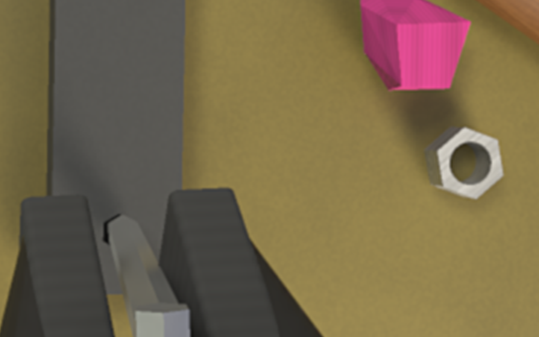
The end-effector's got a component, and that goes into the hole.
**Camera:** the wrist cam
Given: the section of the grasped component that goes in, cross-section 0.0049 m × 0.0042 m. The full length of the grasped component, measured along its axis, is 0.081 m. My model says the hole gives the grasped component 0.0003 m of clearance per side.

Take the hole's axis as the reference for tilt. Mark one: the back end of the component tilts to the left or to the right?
left
